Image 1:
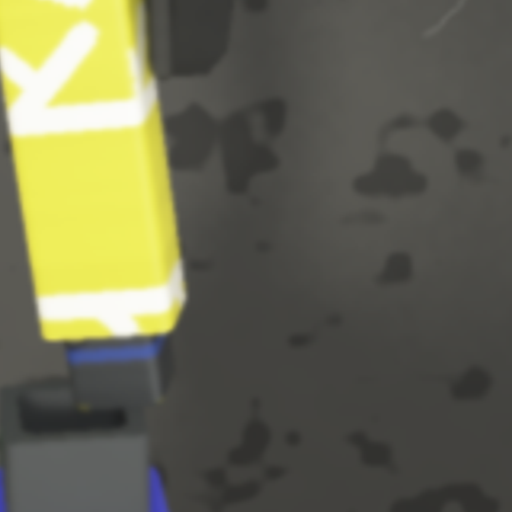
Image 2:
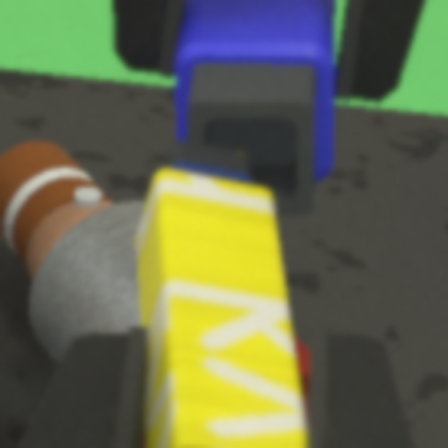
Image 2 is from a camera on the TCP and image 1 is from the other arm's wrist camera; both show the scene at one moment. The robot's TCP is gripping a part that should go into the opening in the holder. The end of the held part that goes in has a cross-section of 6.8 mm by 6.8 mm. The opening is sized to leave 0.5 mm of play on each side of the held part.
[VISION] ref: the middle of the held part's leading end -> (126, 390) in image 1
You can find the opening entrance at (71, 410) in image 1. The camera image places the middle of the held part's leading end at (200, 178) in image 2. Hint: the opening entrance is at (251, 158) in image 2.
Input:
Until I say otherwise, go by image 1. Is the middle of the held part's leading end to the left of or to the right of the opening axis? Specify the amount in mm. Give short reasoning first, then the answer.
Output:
Tip at (126, 390), opening at (71, 410)
Gap along the axis ≈ 0.5 mm
Pushed straight in, it lands at (126, 397)
Its miss has a component of 54.7 px right
Scale that way ≈ 13.5 px/mm
Offset = 54.7 / 13.5 = 4.1 mm
=> 4.1 mm right
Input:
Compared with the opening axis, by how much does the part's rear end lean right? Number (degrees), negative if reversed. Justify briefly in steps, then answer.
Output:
Tip at (126, 390)
20 mm back along its center line: (87, 135)
If it were straight, that would be at (120, 135)
The difference has a component of 32.3 px left
At about 13.84 px/mm, that's 32.3 / 13.84 = 2.3 mm
Its rear end leans asin(2.3 / 20) = 7° that way, so its tip points right
=> -7
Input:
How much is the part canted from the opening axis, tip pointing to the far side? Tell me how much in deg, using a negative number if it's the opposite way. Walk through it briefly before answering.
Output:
Tip at (126, 390)
20 mm back along its center line: (87, 135)
If it were straight, that would be at (120, 135)
The difference has a component of 2.2 px to the far side
At about 4.2 px/mm, that's 2.2 / 4.2 = 0.5 mm
Its rear end leans asin(0.5 / 20) = 1° that way, so its tip points to the near side
=> -1
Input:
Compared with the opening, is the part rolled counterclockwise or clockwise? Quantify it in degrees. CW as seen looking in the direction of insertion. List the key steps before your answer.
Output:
Across its tip, its midline runs from (81, 393) to (170, 388)
Matched to the opening, that would run from (81, 398) to (170, 383)
So it's rolled about 16° clockwise
=> 16 degrees clockwise
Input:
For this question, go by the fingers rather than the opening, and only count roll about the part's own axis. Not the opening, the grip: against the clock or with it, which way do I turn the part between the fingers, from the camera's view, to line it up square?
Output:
against
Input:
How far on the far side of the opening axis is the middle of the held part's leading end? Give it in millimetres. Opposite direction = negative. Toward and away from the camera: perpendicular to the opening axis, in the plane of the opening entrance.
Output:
1.9
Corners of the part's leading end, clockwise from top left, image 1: (90, 375), (177, 370), (162, 406), (72, 412)
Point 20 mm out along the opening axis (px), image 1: (64, 152)
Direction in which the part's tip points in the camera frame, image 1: [0.13, 0.96, 0.25]
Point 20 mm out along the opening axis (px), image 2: (239, 290)
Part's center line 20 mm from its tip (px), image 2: (214, 319)
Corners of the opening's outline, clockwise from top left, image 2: (203, 116), (298, 117), (297, 200), (204, 199)
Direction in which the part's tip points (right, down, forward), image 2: [-0.13, -0.42, 0.90]
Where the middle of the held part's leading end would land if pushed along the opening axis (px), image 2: (200, 175)
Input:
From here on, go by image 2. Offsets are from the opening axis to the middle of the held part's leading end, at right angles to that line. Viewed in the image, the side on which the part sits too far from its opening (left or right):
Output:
Left
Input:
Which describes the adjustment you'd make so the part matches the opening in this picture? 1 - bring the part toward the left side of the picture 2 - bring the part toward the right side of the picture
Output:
2
